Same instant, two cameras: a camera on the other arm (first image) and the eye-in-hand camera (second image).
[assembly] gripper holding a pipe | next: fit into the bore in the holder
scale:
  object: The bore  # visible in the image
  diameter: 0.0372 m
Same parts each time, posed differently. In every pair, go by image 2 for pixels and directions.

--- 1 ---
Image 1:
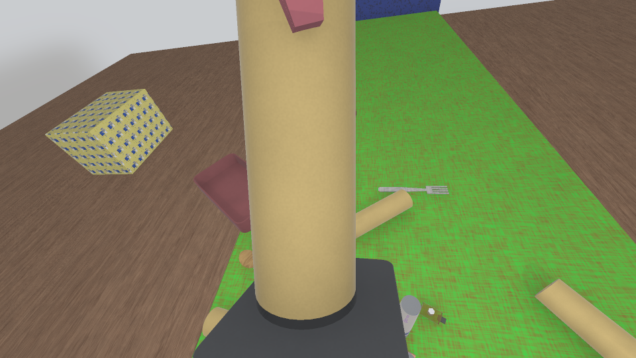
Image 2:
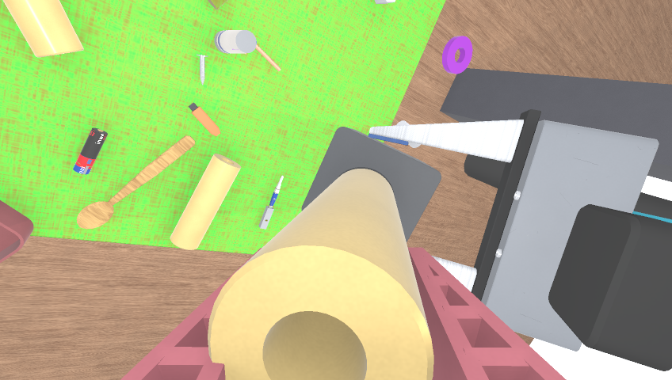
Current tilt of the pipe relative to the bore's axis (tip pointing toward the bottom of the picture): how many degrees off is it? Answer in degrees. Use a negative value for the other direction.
1

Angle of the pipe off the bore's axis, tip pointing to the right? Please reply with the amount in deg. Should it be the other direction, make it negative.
0
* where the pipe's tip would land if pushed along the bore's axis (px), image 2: (361, 200)

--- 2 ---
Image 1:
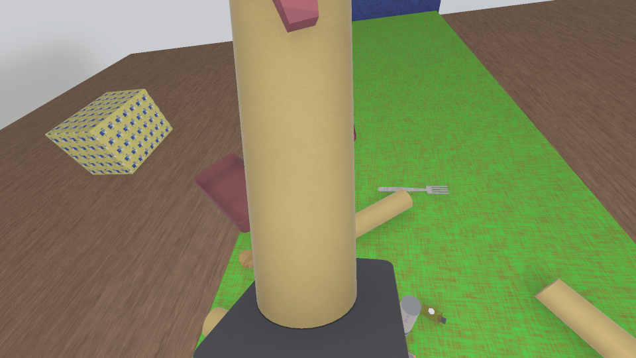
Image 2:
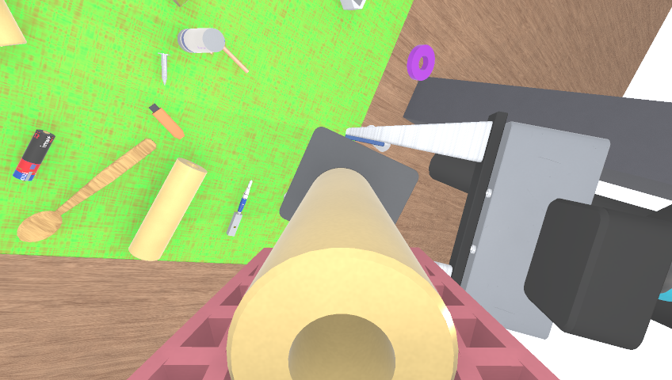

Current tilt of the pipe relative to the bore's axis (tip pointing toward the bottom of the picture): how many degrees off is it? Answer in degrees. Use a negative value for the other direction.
-1

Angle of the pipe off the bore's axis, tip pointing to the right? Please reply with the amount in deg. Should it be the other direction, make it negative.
-1
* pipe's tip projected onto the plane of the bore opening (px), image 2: (340, 200)

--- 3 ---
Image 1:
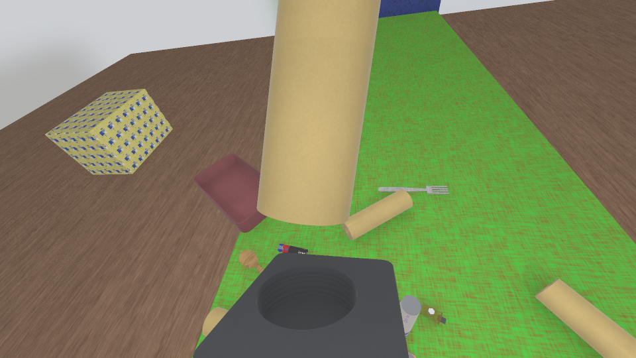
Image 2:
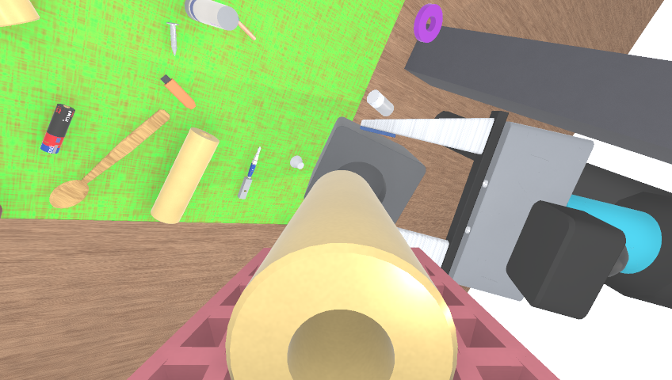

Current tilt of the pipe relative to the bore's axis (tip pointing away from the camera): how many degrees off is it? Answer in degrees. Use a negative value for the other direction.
10

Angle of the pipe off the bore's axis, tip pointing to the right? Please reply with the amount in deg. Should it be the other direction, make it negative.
-1
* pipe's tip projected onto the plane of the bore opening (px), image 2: (341, 187)

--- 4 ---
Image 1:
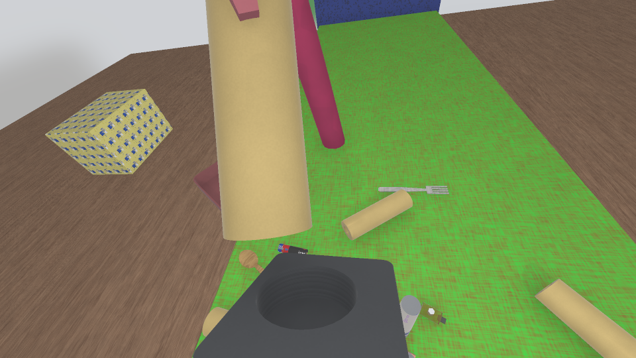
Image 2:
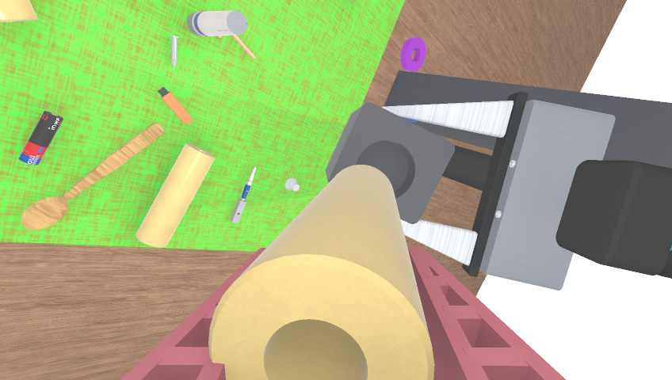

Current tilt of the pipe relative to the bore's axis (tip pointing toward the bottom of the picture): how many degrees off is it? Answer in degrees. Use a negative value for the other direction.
-1

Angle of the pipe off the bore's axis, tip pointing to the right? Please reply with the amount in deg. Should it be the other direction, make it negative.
11
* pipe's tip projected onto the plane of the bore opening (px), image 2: (356, 191)

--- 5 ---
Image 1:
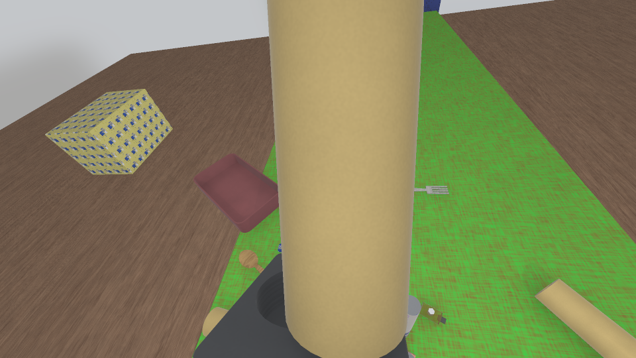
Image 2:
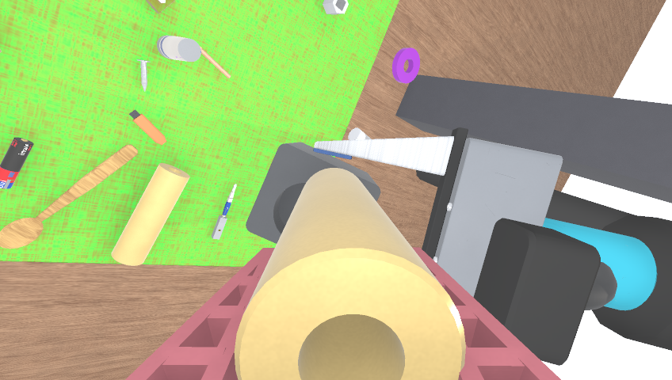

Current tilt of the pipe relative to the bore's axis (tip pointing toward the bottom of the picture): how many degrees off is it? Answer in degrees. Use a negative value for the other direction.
0

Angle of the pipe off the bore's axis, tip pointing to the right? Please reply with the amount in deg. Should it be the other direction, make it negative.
-2
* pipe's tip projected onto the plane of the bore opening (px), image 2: (334, 199)
